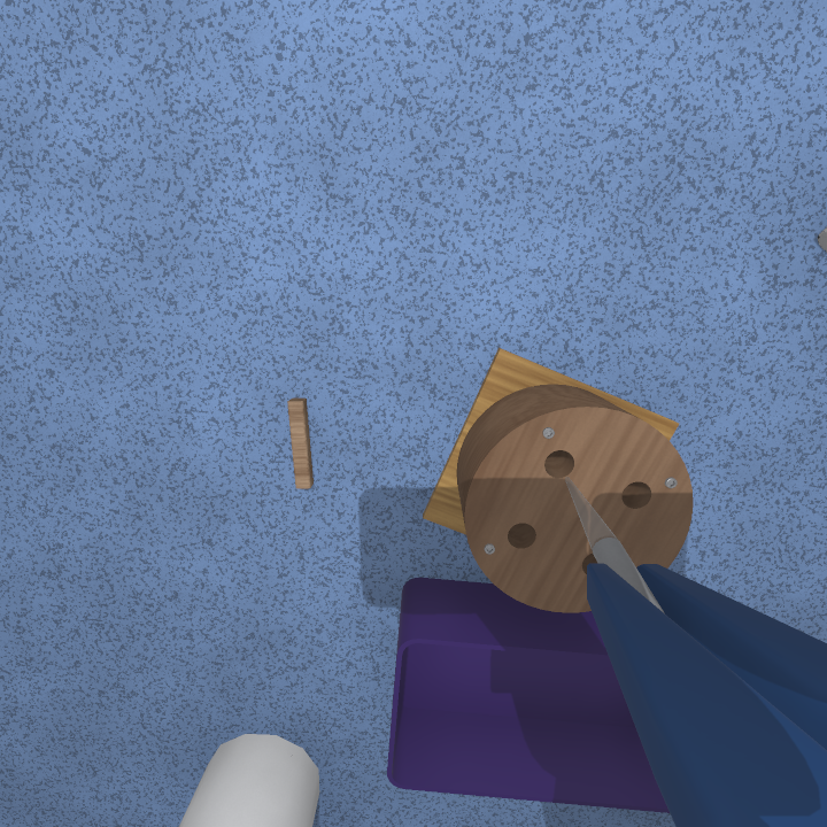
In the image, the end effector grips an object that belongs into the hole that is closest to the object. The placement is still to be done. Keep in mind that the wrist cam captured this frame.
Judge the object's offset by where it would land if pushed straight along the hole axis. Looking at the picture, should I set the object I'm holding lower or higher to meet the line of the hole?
higher

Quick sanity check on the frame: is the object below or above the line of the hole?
Below

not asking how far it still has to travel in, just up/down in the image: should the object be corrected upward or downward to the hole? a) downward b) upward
b

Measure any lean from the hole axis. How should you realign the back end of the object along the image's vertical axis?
Tilt it up

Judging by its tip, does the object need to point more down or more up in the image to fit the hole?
down
